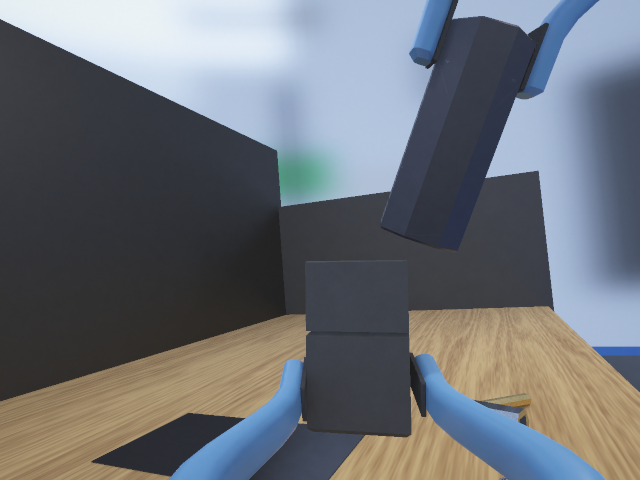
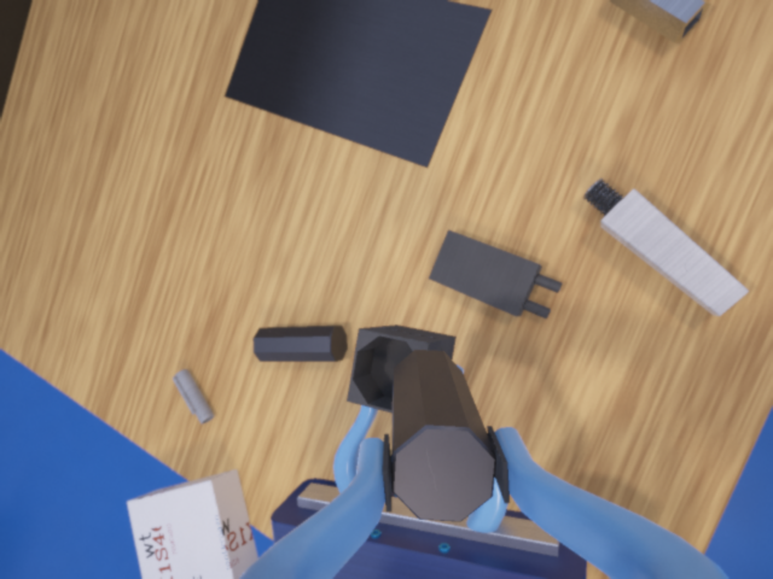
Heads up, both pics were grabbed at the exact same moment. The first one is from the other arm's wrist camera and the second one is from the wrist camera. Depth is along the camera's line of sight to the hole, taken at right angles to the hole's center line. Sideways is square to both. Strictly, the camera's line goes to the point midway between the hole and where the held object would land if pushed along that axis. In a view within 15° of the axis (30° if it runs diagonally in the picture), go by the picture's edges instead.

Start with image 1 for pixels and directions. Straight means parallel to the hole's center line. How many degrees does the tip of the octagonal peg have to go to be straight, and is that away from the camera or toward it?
10°, toward the camera
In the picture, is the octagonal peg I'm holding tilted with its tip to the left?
Yes
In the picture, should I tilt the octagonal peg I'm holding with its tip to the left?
No
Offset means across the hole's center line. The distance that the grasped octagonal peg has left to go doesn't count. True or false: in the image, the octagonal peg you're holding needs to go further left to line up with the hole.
True
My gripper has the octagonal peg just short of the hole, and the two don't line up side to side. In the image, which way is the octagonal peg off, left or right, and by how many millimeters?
Right, 18.8 mm
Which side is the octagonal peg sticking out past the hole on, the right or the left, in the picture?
right
